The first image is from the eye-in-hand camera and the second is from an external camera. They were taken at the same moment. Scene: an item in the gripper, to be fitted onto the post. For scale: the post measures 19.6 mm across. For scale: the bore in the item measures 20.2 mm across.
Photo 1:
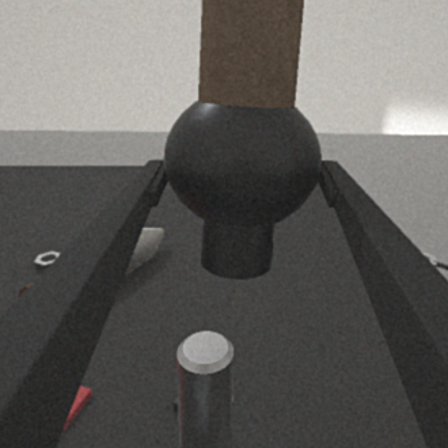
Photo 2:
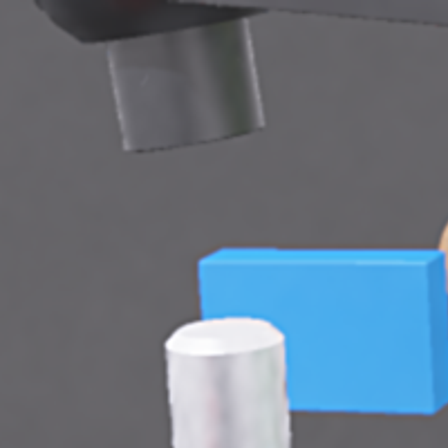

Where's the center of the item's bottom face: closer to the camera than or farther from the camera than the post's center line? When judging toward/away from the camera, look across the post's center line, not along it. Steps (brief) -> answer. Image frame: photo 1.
Photo 1: leading end at [236, 263], post at [205, 346]
Photo 2: leading end at [194, 139], post at [224, 329]
Let g be the gap along the axis, d the offset away from photo 1's camera, and s the offset to the right in photo 1
s ≈ 10.1 mm
In photo 1 it looks 25.2 mm out along the axis: 0.75 g + 0.66 d - 0.03 s = 25.2
In photo 2 it looks -2.6 mm across the axis (right is positive): -0.99 d + 0.15 s = -2.6
Solving: g = 30.3 mm, d = 4.2 mm
Answer: Farther

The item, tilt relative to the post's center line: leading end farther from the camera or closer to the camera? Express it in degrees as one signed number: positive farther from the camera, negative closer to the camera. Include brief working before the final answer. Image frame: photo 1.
If it were straight, the item would be seen about 59° from end-on
It's seen about 65° from end-on
Its tail end leans 65 - 59 = 6° farther from the camera, so its leading end points closer to the camera
Answer: -6

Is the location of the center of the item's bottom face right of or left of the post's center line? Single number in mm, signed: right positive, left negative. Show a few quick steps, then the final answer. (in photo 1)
Leading end at [236, 263], post at [205, 346]
Gap along the axis ≈ 30.5 mm
Pushed straight on, it lands at [234, 338]
Its miss has a component of 28.7 px right
Scale that way ≈ 2.85 px/mm
Offset = 28.7 / 2.85 = 10.1 mm
Answer: 10.1

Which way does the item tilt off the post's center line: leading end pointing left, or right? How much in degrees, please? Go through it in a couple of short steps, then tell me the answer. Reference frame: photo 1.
Leading end at [236, 263]
50 mm back along its center line: [245, 112]
If it were straight, that would be at [240, 114]
The difference has a component of 6.6 px right
At about 3.3 px/mm, that's 6.6 / 3.3 = 2.0 mm
Its tail end leans asin(2.0 / 50) = 2° that way, so its leading end points left
Answer: Left, 2°
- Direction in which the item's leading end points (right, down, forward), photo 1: [-0.06, 0.98, 0.20]
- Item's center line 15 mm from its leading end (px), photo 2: [179, 49]
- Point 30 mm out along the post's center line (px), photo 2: [211, 149]
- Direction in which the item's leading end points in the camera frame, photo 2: [0.17, 0.96, 0.23]
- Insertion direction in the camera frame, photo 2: [0.07, 0.96, 0.28]
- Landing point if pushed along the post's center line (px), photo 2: [207, 317]
